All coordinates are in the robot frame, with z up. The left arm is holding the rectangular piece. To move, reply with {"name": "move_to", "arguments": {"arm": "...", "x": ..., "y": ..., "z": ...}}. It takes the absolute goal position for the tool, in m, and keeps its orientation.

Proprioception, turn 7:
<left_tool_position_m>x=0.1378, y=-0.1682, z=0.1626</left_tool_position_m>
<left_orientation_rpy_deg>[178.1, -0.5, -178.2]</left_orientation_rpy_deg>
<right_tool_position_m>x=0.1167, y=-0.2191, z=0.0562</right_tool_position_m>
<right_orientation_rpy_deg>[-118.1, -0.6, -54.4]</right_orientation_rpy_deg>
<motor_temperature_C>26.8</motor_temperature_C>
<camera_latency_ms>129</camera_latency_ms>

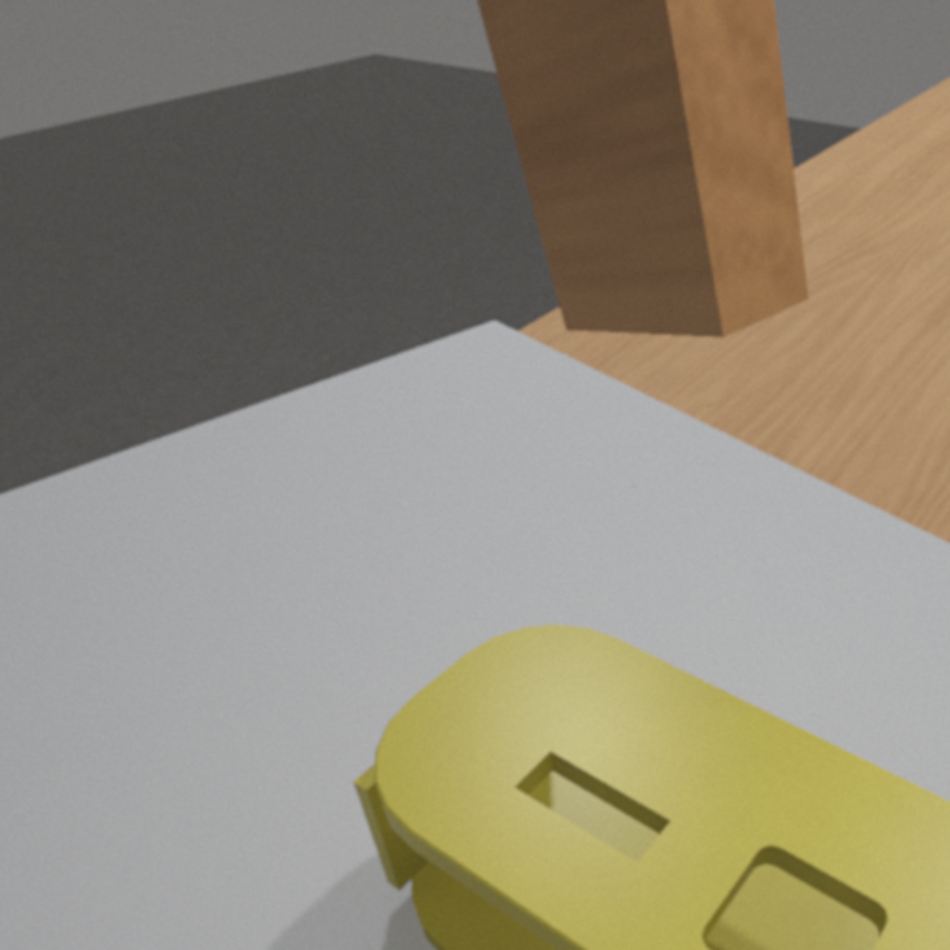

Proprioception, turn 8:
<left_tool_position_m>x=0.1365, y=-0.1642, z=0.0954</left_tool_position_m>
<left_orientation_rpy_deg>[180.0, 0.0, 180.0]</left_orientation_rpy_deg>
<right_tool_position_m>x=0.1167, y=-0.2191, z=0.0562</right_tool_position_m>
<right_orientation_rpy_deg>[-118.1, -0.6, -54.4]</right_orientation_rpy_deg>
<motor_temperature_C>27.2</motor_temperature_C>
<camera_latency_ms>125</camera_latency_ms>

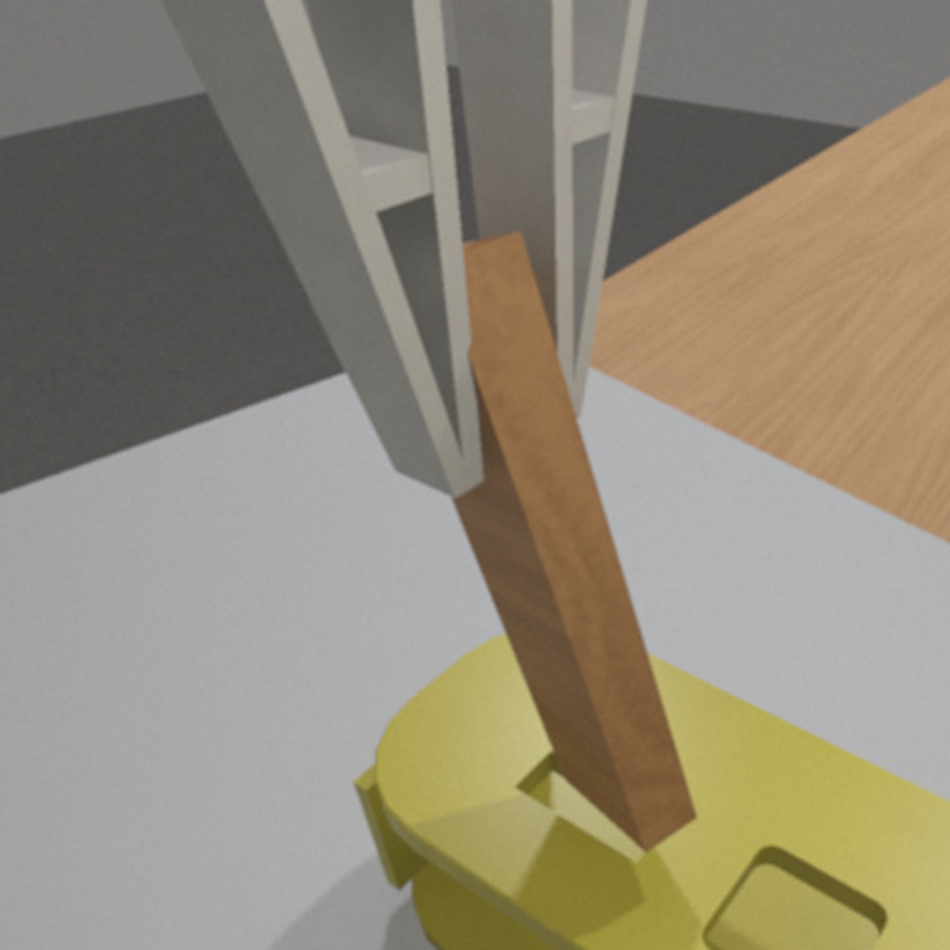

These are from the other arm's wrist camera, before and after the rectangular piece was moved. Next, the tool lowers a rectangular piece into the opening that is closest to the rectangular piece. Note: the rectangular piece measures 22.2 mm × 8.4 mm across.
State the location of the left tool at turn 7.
x=0.1378, y=-0.1682, z=0.1626

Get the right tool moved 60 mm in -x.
{"name": "move_to", "arguments": {"arm": "right", "x": 0.0567, "y": -0.2191, "z": 0.0562}}
